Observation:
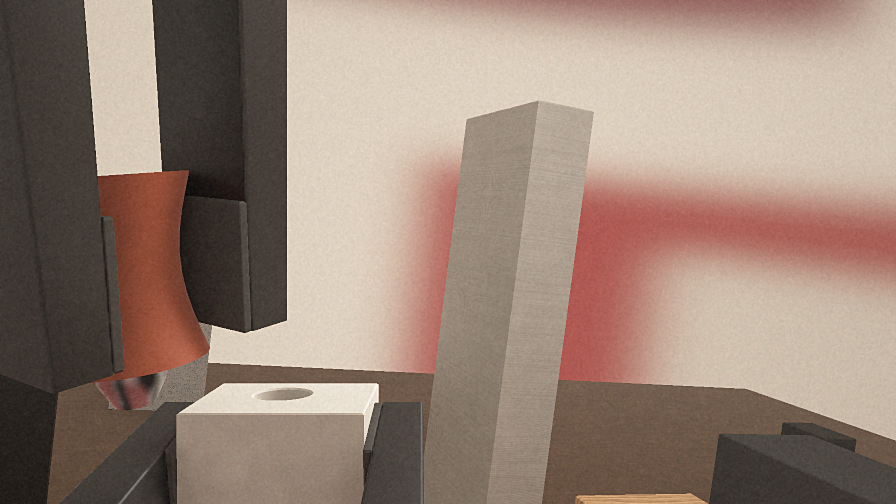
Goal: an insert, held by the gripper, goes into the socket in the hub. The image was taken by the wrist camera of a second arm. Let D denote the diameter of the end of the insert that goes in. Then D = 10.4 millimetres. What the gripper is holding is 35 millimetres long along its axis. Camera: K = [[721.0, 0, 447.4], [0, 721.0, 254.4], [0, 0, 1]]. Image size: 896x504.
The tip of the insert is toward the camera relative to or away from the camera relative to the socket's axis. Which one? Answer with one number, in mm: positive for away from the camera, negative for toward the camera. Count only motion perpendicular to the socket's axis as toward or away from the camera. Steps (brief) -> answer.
Tip at [135, 403], socket at [282, 393]
Gap along the axis ≈ 4.3 mm
Pushed straight in, it lands at [135, 431]
Its miss has a component of 26.8 px toward the camera
Scale that way ≈ 1.34 px/mm
Offset = 26.8 / 1.34 = 20.0 mm
So: -20.0

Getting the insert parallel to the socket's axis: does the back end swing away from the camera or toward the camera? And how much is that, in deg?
Away, 5°
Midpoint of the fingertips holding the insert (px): [145, 339]
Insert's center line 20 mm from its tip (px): [118, 274]
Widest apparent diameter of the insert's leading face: 43 px
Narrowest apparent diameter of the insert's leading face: 11 px
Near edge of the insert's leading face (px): [133, 409]
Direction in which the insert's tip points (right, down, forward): [0.07, 0.99, 0.13]
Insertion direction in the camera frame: [0.00, 1.00, 0.02]
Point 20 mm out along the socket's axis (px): [282, 288]
